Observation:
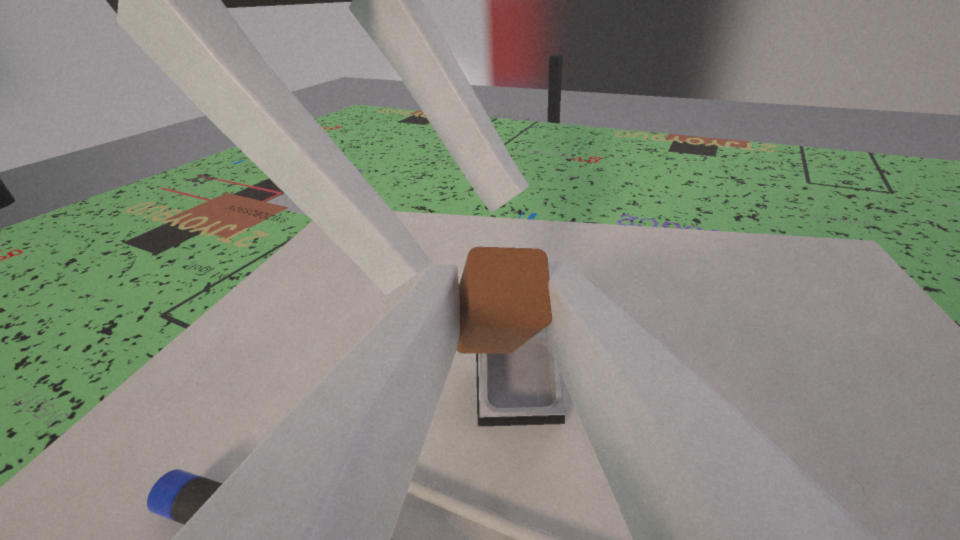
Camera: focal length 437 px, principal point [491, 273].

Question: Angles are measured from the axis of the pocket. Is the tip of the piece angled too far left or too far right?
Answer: Too far left
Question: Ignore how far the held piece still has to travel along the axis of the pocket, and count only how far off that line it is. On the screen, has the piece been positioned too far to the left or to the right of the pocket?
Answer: It has been positioned too far to the left.
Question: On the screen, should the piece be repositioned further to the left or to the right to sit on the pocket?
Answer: It should be repositioned further to the right.
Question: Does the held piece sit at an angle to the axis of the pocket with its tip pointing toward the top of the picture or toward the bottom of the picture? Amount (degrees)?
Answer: Down, 2°
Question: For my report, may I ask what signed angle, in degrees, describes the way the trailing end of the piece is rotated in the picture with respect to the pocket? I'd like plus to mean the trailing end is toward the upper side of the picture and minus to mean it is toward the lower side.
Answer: +2°
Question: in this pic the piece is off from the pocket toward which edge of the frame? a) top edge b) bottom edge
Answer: a
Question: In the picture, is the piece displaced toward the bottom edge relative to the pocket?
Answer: No
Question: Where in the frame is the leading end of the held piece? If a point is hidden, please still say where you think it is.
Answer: [485, 322]
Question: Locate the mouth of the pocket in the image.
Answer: [520, 371]
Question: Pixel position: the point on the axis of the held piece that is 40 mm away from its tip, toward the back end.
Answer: [505, 292]
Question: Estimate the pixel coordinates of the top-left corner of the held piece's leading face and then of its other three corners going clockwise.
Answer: [455, 294], [512, 295], [515, 352], [456, 352]
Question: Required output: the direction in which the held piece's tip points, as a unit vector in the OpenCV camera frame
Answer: [-0.15, 0.32, 0.93]
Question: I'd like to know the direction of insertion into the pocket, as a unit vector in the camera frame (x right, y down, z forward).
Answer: [0.03, 0.29, 0.96]
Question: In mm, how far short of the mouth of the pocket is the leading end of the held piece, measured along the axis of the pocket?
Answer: Unclear when looking along the axis: roughly 0 to 17 mm. A side view would help.
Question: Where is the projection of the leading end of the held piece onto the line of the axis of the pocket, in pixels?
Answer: [521, 369]
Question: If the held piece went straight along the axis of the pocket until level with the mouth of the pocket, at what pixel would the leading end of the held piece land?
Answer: [486, 327]
